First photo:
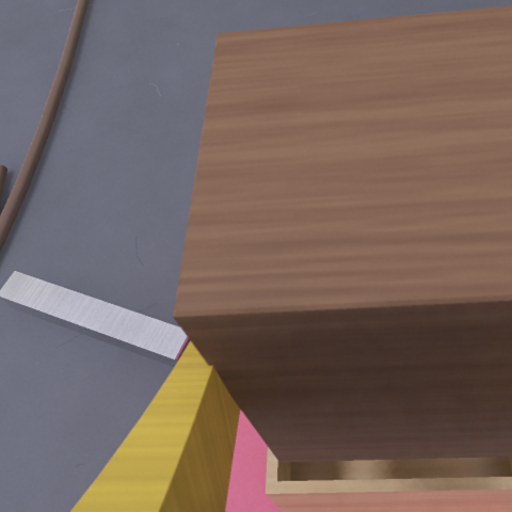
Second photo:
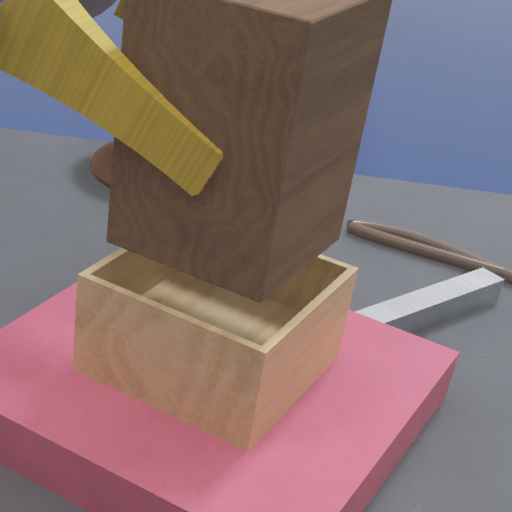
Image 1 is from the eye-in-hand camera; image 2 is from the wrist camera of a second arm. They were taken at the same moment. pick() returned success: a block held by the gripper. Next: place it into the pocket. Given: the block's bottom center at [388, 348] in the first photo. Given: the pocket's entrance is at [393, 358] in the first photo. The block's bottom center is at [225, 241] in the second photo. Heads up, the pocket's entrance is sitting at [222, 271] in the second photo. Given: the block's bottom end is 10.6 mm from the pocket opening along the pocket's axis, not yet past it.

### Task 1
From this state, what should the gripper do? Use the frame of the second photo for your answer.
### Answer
It's lined up and straight, so push it straight in.
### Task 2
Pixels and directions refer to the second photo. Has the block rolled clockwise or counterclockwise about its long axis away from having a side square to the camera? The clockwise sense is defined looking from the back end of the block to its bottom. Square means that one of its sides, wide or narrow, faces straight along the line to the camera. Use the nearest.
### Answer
Clockwise
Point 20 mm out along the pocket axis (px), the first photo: [393, 329]
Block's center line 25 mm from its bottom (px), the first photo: [387, 307]
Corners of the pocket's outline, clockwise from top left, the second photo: [90, 274], [191, 211], [347, 268], [261, 346]
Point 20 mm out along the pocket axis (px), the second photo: [230, 218]
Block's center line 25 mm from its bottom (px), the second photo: [236, 172]
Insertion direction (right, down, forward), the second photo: [-0.09, 0.83, 0.55]
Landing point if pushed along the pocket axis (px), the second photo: [221, 268]
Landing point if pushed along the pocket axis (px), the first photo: [388, 362]
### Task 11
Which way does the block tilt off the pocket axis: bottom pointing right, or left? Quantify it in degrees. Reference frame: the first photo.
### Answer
0.5° right
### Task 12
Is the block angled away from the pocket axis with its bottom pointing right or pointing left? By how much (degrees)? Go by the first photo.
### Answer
0.5° right
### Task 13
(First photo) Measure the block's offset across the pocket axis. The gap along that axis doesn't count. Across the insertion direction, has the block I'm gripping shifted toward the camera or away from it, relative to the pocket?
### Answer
It has shifted toward the camera.
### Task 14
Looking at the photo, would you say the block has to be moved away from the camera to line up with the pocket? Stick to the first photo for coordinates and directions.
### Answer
Yes
